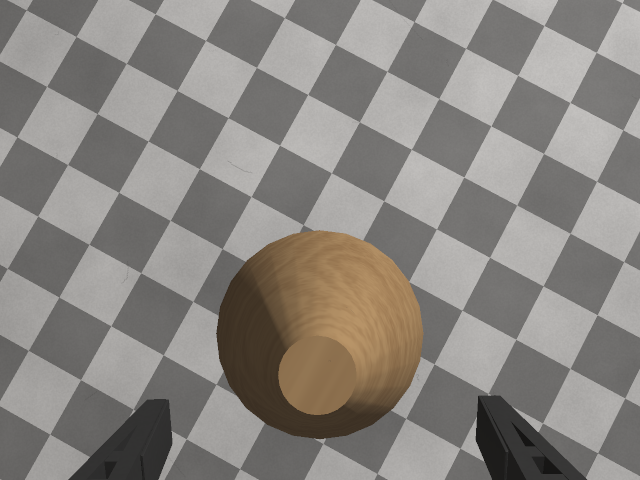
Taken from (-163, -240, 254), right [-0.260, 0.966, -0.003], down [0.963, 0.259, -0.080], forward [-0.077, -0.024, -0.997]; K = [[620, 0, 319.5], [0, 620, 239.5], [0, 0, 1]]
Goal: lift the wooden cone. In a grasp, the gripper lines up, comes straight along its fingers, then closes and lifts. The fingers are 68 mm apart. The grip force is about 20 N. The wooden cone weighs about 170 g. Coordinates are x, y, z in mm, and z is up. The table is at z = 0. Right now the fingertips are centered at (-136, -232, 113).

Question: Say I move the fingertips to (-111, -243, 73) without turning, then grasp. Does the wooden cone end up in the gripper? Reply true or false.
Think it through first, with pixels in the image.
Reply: Open fingertips: (145, 465) and (384, 463)
Their height above the table: 73 mm
Way in: clear.
Between the pads: nothing. They close 6 mm to the side of it.
Answer: false

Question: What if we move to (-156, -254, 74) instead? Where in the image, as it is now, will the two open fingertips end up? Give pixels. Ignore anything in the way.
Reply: (151, 301) and (386, 299)
